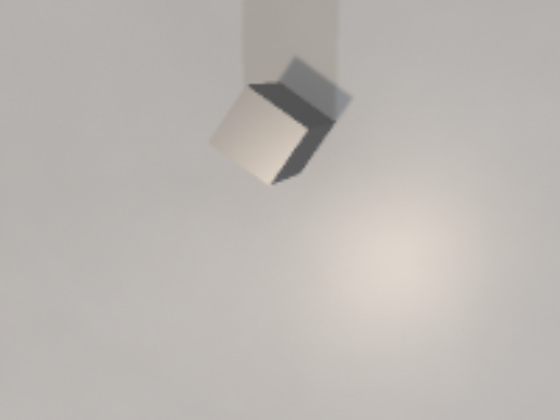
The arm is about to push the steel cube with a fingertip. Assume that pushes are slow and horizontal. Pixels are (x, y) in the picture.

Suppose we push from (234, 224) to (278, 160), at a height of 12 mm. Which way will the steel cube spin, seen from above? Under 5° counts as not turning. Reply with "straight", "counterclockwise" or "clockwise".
counterclockwise
